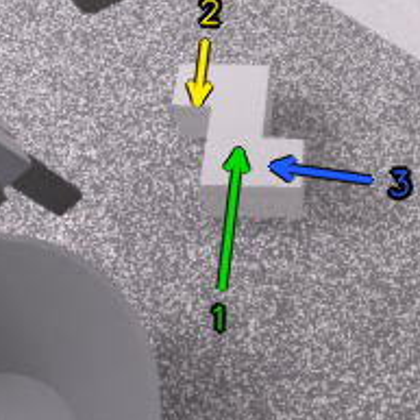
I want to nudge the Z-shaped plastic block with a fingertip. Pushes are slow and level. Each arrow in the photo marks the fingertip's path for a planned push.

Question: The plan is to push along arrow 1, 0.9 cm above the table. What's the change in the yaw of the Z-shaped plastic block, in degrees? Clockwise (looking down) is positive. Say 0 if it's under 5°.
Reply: 0

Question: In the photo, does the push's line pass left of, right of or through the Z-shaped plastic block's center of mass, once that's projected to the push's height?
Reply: Through it
